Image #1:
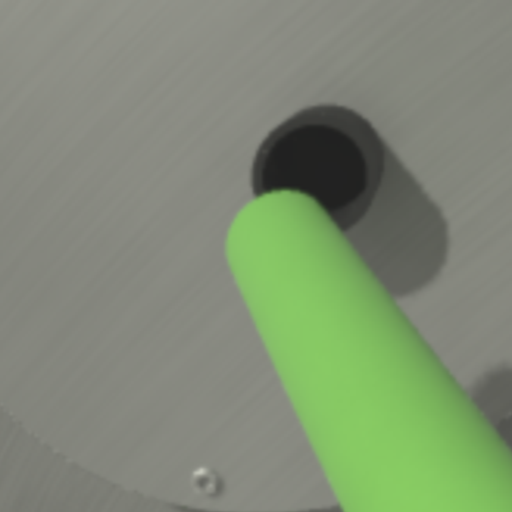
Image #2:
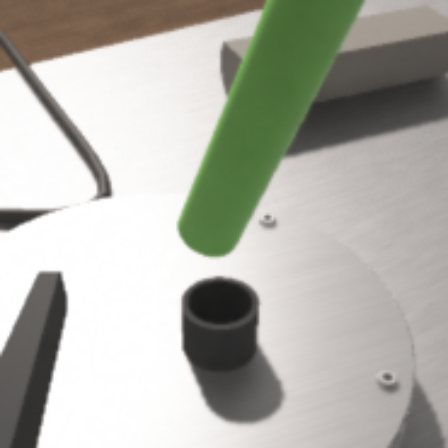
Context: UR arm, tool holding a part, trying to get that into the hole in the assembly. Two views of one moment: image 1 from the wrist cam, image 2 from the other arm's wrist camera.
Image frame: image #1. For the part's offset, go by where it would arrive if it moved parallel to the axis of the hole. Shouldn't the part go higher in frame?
Yes
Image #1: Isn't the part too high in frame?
No
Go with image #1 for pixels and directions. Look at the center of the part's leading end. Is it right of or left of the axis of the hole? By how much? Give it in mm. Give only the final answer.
left, 2.0 mm
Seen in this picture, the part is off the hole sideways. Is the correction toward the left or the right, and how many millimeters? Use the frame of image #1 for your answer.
Toward the right, 2.0 mm
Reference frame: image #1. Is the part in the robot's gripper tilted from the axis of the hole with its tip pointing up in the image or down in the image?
up
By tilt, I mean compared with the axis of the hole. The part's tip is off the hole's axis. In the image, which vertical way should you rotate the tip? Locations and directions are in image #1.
Down
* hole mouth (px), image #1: [314, 176]
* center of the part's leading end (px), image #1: [280, 243]
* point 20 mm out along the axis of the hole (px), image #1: [297, 199]
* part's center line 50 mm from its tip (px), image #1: [383, 414]
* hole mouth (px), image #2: [220, 302]
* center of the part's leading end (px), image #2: [207, 231]
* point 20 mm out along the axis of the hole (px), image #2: [221, 241]
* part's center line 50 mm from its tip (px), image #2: [282, 72]
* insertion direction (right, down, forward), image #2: [-0.05, 0.72, 0.69]
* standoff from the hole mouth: 26.3 mm
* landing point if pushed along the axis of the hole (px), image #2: [207, 312]
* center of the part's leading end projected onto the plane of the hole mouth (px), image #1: [304, 206]
